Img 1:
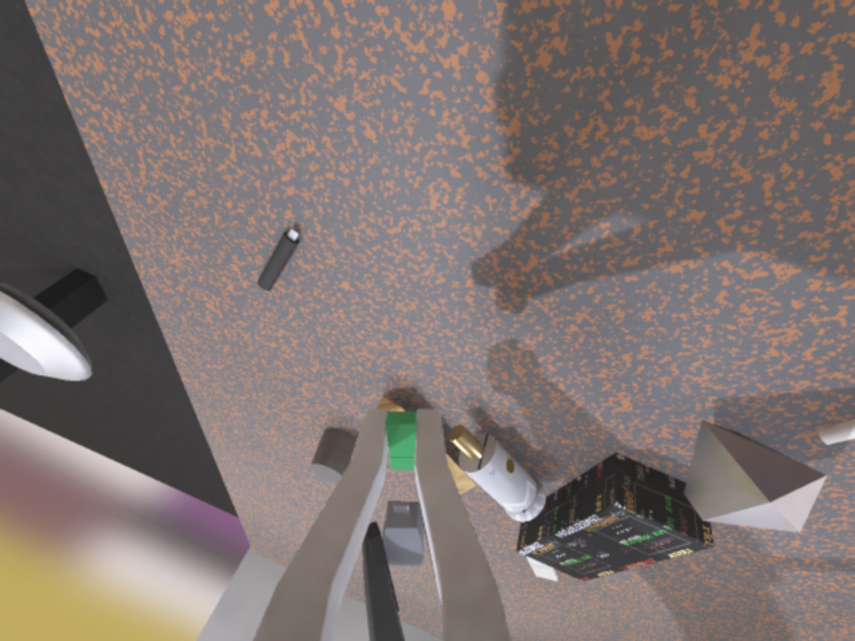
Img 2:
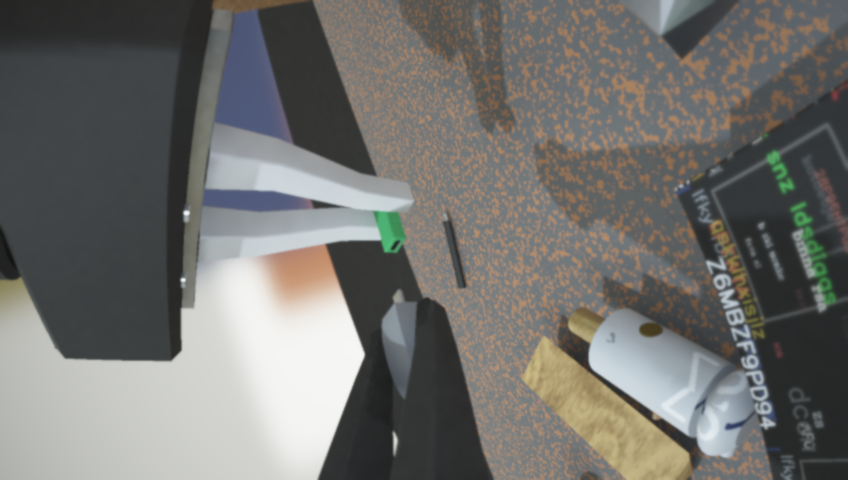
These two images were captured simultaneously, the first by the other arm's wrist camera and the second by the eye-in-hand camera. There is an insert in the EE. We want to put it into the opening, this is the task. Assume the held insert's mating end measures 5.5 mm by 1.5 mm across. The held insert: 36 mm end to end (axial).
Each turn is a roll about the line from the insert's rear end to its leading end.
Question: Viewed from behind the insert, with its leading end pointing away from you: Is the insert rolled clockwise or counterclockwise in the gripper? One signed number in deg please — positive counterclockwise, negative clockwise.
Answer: 22.8

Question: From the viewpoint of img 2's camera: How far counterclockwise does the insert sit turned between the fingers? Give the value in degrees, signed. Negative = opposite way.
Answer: 22.8
